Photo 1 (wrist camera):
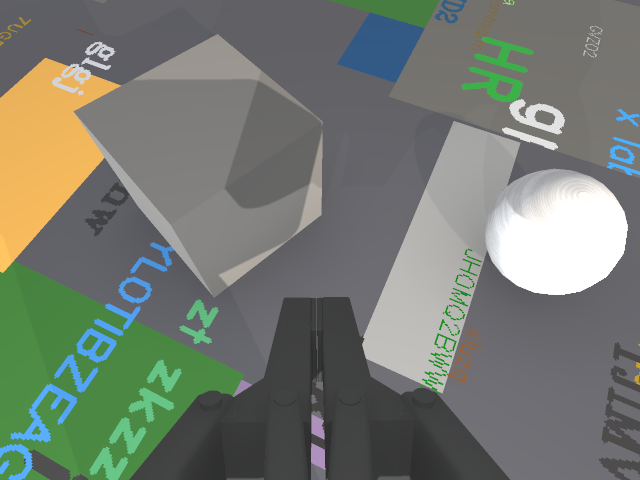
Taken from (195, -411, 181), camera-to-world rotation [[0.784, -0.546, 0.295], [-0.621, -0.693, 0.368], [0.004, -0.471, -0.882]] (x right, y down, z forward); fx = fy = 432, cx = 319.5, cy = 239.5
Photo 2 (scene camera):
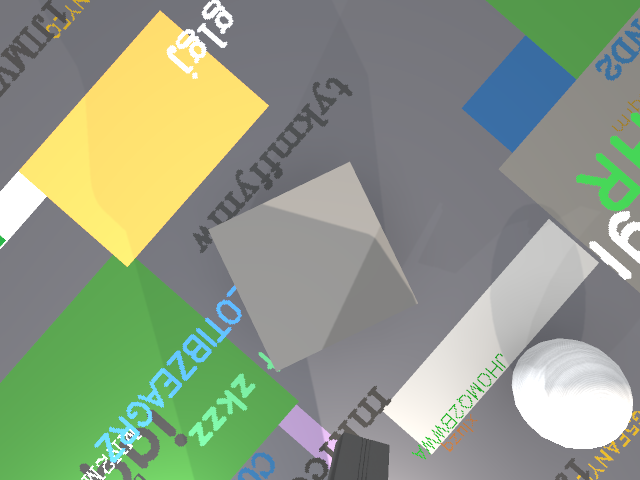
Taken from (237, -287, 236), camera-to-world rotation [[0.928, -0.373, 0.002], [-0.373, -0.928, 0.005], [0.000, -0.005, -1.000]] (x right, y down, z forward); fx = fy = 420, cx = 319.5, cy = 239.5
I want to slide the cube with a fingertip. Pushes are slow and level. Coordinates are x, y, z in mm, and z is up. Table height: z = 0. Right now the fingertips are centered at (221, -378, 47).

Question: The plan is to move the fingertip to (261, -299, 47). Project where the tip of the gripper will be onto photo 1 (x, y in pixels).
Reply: (276, 118)

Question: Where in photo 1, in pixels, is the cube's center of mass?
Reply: (215, 170)

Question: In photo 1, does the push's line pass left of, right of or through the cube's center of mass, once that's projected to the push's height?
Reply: Right of it

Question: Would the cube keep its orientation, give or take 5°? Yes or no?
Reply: No
